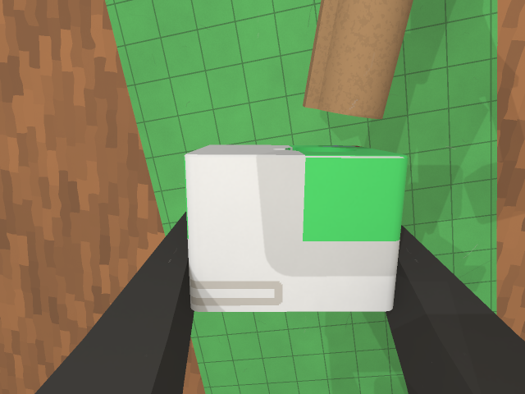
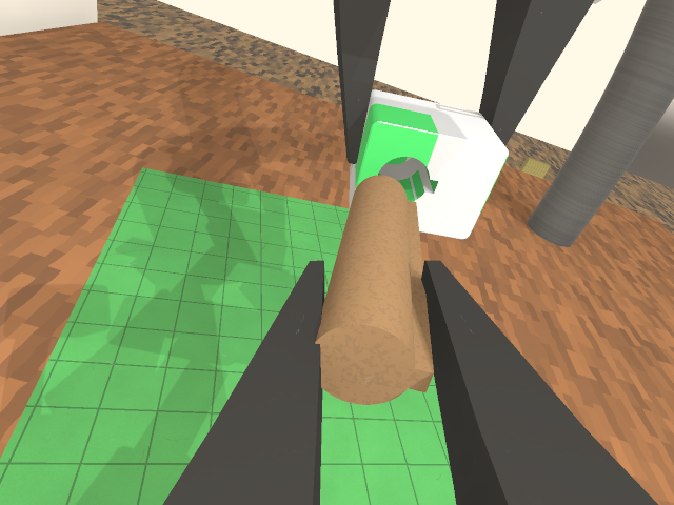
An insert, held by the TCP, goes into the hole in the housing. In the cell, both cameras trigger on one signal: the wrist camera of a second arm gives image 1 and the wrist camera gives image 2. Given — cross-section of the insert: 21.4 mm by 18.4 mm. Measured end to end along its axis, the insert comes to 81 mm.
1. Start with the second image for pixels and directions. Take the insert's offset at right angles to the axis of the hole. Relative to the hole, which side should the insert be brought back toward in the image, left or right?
Right

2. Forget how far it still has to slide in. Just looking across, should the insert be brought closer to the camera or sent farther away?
closer

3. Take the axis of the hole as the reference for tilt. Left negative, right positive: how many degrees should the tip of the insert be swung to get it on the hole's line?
-3.8°

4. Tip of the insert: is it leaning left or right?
Right.

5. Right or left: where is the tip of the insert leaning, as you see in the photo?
right

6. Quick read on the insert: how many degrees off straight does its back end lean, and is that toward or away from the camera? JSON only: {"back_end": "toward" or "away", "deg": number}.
{"back_end": "toward", "deg": 10.1}

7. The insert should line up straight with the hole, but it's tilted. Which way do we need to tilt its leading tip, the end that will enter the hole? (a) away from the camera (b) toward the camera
b

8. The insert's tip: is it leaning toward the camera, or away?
away
